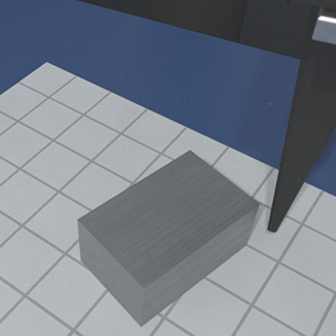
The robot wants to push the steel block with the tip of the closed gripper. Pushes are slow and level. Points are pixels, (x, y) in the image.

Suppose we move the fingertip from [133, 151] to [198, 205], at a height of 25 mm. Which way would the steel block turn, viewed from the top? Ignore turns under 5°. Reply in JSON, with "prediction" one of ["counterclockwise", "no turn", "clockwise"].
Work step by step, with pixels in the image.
In the image, it goes mostly right.
The center of mass is at [167, 233]. Projected to the push's height, it's at [168, 218].
The push's line passes above the center of mass.
Pushing right, above the center of mass, turns it clockwise.
Answer: {"prediction": "clockwise"}
